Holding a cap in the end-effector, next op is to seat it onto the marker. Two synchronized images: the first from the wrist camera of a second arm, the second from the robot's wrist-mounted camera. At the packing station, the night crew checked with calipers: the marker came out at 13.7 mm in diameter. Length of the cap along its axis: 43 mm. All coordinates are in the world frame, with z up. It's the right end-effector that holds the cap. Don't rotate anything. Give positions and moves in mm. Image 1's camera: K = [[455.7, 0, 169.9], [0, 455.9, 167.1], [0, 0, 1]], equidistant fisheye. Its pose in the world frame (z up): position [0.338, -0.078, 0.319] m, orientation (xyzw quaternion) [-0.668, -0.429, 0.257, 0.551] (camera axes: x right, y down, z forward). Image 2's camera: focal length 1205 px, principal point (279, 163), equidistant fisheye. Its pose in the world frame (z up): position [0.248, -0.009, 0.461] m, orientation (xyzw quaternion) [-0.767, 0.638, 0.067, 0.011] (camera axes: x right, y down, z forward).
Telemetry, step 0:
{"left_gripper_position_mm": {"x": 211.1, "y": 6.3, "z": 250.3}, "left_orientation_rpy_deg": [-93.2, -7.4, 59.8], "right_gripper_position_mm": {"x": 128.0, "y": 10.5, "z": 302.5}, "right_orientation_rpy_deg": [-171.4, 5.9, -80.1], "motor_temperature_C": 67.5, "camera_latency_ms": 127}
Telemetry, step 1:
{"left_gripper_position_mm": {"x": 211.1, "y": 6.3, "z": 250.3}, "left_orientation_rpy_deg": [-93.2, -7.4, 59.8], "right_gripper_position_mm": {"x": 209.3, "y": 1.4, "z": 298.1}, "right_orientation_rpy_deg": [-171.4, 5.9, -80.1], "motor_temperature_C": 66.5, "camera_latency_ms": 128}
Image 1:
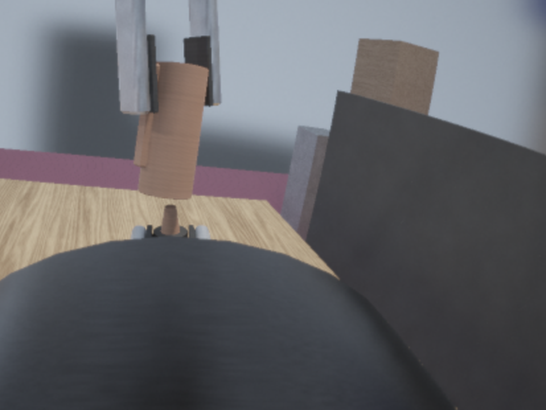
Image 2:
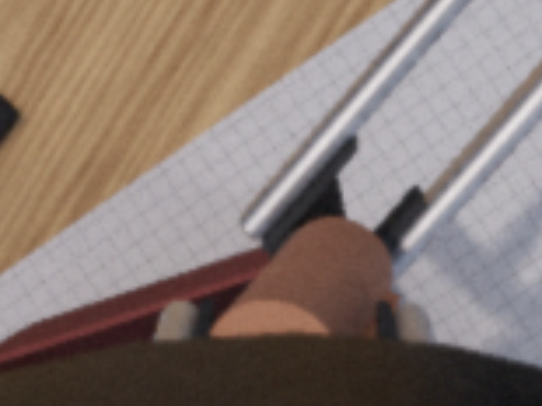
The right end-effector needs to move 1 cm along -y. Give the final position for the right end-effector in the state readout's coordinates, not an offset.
{"x": 209.3, "y": -8.6, "z": 298.1}
